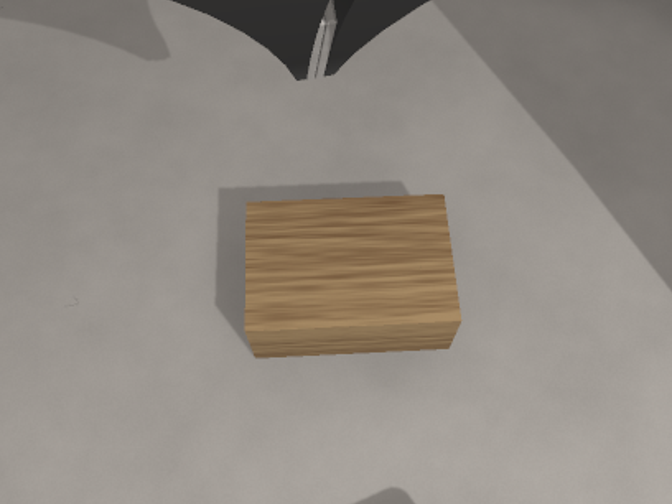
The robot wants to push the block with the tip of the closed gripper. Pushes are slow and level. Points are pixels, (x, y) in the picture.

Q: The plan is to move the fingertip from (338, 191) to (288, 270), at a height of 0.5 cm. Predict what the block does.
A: It slides, and turns counterclockwise by about 30° (seen from above).

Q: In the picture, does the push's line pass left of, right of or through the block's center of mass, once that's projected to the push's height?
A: Left of it

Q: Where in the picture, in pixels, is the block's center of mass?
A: (349, 276)

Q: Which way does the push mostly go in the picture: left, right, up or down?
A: down
